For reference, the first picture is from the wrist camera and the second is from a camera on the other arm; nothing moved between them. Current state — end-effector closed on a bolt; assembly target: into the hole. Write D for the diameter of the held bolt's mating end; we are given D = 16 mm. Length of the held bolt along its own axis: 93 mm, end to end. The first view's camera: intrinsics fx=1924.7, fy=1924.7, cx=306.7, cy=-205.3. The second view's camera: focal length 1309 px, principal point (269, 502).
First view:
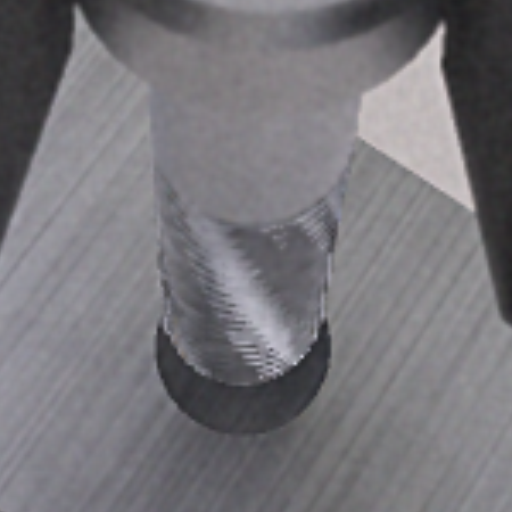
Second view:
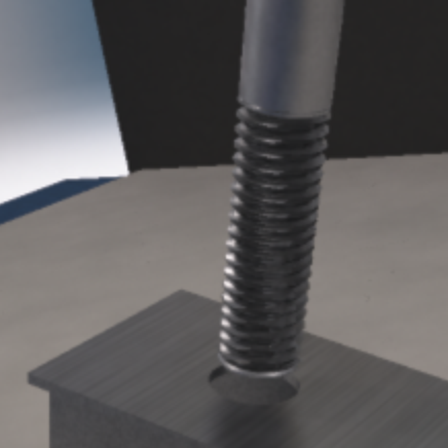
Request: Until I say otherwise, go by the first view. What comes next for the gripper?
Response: Shift the bolt 2 mm toward the camera. Then slide it straight in.
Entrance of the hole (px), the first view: (243, 345)
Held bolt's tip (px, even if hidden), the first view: (242, 306)
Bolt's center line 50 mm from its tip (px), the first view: (253, 117)
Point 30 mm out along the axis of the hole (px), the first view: (252, 252)
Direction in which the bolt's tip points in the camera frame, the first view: [-0.05, 0.51, 0.86]
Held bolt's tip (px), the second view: (258, 360)
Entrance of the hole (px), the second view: (254, 382)
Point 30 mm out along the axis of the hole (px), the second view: (267, 233)
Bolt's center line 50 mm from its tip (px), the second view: (286, 92)
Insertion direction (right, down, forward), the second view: [-0.09, 0.83, 0.55]
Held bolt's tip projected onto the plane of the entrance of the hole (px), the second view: (255, 387)
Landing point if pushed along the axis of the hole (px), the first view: (241, 322)

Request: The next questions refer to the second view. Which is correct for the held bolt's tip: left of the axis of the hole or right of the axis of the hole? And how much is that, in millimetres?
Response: 0 mm
